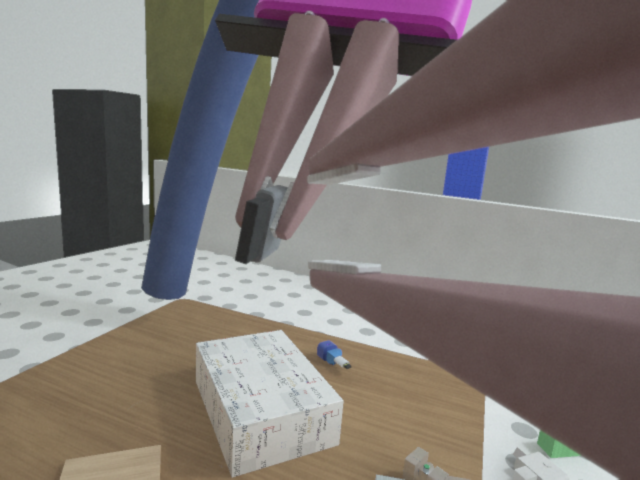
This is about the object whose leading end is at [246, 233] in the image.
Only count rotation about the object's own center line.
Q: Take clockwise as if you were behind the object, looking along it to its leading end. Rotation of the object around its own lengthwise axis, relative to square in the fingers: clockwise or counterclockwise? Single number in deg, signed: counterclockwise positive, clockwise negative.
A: 4
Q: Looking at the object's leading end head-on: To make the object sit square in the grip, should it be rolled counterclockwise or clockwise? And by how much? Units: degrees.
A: counterclockwise, 4°
